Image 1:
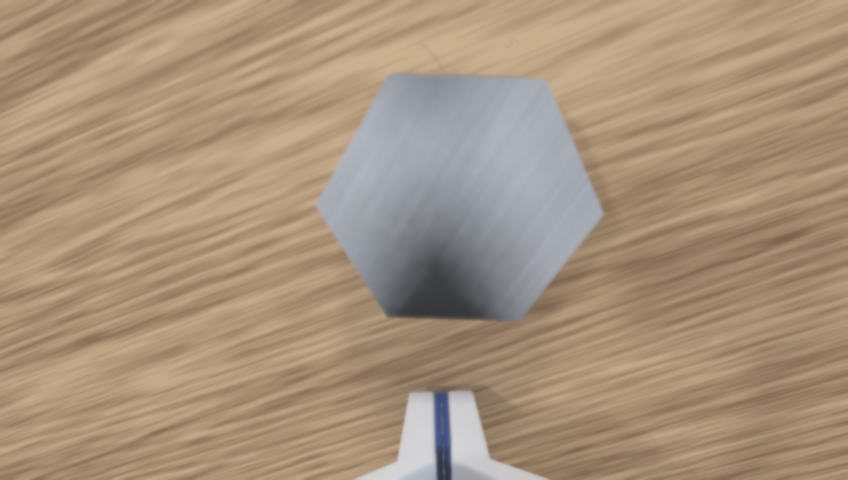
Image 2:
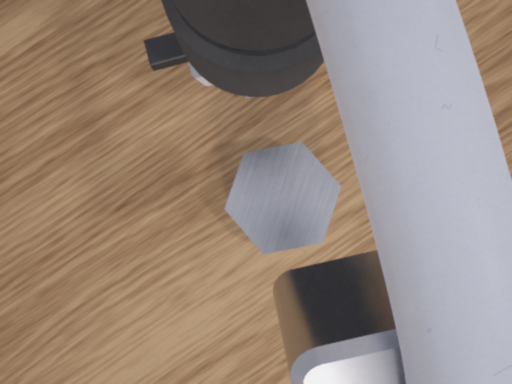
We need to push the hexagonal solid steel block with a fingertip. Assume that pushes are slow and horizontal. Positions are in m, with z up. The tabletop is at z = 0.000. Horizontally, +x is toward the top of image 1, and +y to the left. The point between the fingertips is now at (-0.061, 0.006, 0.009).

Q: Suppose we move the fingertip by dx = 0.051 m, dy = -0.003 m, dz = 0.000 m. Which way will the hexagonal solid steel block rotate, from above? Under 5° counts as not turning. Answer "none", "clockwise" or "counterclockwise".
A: none

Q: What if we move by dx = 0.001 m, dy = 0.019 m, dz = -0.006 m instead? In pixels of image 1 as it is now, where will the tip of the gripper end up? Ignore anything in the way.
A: (378, 402)
